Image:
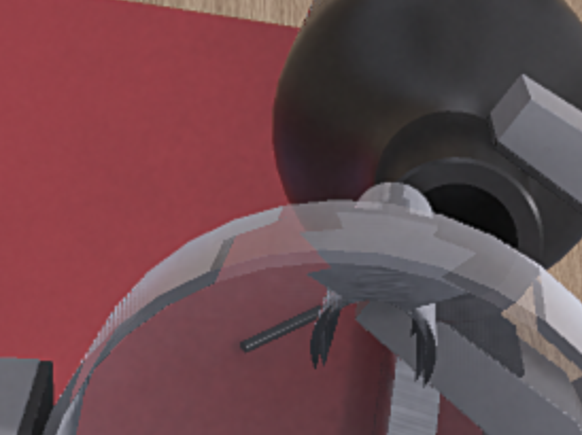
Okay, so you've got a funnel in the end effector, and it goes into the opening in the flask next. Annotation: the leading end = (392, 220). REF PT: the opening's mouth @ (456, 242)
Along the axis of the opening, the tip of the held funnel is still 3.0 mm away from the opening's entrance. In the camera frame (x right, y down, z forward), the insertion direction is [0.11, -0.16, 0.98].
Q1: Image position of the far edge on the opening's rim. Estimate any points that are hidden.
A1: (459, 300)
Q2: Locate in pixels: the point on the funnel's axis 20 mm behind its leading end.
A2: (382, 287)
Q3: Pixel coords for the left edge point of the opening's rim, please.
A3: (396, 244)
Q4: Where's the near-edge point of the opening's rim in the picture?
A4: (454, 183)
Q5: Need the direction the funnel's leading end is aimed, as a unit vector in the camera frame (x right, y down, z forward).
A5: [0.14, -0.20, 0.97]
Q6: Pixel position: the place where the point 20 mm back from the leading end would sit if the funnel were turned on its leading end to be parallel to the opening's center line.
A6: (391, 278)
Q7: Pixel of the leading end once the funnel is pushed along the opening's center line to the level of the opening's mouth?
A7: (393, 213)
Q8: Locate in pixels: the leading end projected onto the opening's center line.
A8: (457, 250)
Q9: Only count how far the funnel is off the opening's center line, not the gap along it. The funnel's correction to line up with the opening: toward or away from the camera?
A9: Away
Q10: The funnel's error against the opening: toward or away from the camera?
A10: Toward
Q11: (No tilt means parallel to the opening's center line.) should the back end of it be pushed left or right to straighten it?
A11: right
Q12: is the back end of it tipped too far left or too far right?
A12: left
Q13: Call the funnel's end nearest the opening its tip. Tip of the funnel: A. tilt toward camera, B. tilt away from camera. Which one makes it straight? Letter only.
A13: B
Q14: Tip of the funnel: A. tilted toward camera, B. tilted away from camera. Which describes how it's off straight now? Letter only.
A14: A
